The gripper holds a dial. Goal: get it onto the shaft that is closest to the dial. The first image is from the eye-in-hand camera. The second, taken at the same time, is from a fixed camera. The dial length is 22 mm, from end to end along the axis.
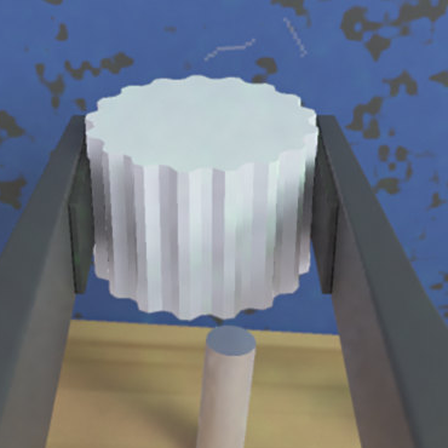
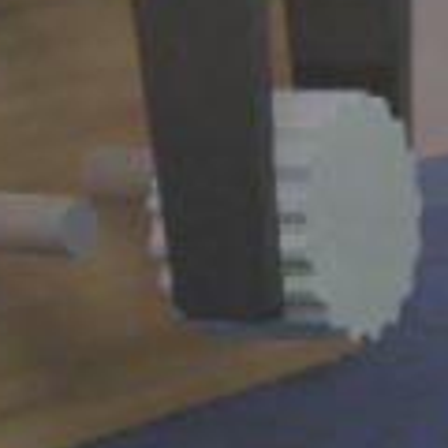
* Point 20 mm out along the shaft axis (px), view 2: (209,236)
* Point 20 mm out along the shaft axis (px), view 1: (242,230)
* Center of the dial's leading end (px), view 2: (210,213)
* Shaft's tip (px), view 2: (80,227)
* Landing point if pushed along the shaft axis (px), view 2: (105,206)
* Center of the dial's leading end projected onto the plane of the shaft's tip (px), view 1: (194,345)
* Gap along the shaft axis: 16 mm
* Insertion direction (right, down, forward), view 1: [-0.07, 0.90, 0.44]
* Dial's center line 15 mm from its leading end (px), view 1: (201,164)
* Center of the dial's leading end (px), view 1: (201,255)

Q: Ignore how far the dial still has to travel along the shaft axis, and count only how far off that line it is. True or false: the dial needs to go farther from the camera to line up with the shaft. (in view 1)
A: True

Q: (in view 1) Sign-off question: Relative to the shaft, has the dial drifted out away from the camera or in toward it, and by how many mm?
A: In toward the camera, 2 mm
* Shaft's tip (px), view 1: (231,340)

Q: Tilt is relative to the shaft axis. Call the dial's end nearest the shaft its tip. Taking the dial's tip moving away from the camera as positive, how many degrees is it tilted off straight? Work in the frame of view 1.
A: 2°

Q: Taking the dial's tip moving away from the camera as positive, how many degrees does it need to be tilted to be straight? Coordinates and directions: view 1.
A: -2°

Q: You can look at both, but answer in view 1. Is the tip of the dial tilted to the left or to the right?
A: The tip is tilted to the right.

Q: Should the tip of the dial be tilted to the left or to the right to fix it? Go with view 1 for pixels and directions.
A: The tip should be tilted to the left.
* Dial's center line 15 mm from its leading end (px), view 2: (314,215)
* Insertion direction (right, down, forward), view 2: [-0.74, 0.01, 0.67]
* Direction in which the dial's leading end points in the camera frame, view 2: [-0.79, 0.04, 0.62]

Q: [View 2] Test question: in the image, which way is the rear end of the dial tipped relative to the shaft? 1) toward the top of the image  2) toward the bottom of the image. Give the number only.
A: 1
